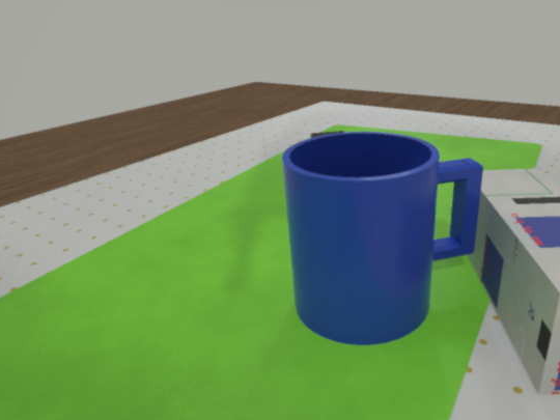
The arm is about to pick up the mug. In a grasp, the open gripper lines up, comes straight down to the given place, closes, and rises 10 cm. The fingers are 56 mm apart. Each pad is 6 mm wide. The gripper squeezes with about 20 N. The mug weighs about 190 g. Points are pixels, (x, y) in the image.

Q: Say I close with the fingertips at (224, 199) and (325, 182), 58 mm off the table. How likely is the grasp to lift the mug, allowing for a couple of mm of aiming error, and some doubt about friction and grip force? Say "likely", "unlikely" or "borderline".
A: unlikely
